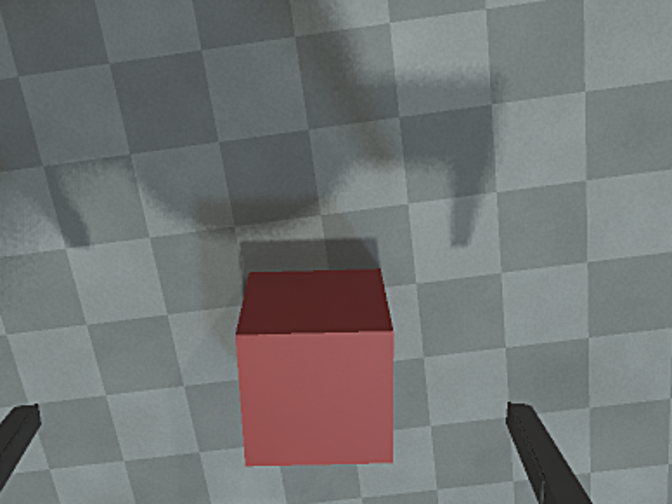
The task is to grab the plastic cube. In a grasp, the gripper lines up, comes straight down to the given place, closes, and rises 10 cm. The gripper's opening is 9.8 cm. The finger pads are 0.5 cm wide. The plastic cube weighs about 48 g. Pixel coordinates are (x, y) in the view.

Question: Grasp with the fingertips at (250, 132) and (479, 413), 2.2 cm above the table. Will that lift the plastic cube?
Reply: No.
